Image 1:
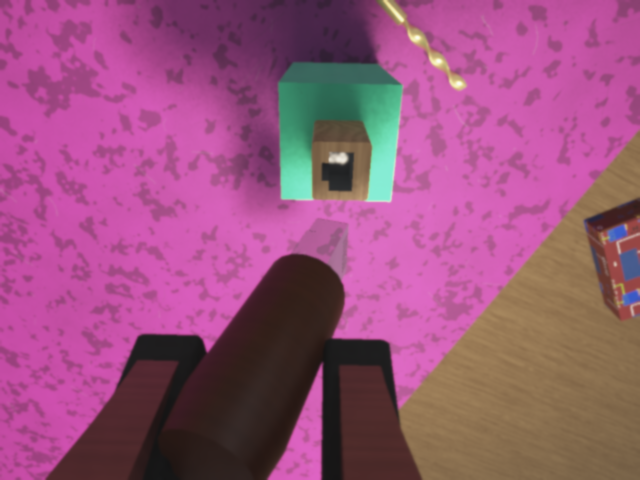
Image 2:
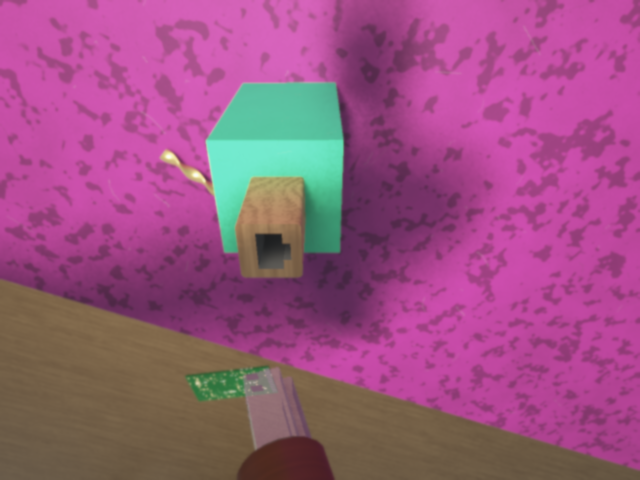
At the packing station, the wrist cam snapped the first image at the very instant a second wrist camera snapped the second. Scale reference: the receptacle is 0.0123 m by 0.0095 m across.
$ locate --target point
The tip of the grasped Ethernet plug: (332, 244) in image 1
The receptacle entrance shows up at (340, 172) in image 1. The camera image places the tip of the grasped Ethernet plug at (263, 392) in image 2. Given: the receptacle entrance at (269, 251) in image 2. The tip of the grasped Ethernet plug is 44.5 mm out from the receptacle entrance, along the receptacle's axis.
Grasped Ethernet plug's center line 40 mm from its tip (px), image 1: (238, 411)
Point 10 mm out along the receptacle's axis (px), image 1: (342, 184)
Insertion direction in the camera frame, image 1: [0.01, -0.46, 0.89]
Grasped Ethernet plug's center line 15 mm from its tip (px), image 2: (281, 467)
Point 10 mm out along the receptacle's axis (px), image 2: (266, 274)
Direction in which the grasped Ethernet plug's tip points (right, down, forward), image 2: [-0.31, -0.46, 0.83]
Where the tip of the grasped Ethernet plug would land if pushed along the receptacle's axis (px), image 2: (281, 251)
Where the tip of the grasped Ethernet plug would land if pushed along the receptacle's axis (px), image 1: (330, 172)

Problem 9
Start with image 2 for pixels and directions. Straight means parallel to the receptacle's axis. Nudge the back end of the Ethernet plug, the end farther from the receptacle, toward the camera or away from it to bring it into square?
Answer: Away from it

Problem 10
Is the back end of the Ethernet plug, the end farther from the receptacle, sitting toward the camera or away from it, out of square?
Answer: Toward the camera

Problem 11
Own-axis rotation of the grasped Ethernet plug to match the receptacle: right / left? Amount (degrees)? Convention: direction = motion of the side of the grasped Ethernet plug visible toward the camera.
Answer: 0°

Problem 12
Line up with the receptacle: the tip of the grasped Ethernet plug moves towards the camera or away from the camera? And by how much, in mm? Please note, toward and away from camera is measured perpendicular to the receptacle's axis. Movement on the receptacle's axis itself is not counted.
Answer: Away, 0.6 mm

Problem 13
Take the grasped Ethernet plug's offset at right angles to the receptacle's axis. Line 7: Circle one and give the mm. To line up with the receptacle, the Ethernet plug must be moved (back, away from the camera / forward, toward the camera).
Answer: Back, away from the camera, 0.6 mm

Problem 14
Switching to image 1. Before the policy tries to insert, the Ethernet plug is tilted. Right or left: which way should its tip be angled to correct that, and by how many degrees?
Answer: Left, 18 degrees
